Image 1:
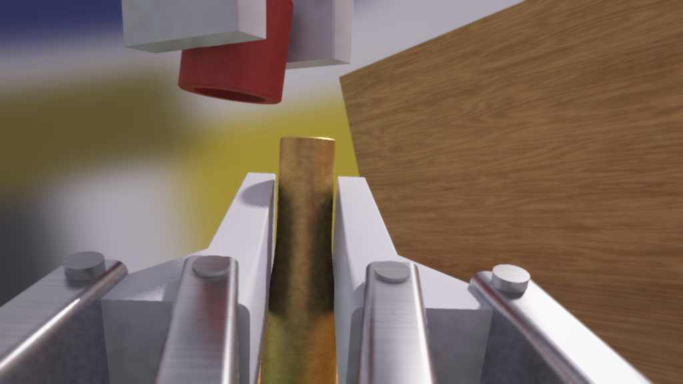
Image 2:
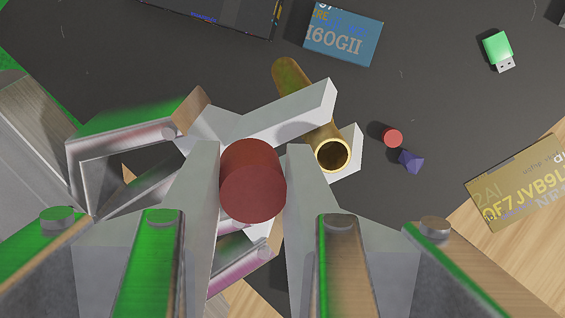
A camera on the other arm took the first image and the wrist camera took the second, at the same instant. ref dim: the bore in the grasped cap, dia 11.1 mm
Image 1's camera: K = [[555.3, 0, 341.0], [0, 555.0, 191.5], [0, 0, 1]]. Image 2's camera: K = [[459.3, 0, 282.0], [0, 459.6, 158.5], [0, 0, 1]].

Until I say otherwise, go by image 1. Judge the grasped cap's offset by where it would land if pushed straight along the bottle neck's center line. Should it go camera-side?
No.

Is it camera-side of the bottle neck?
Yes.

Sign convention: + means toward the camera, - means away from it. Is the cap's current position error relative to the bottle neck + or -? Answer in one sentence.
The error is +.

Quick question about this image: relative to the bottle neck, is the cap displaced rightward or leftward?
It's displaced leftward.

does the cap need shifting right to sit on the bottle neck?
yes

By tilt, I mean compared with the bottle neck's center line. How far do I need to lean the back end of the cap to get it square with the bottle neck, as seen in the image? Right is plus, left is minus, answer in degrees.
-5°
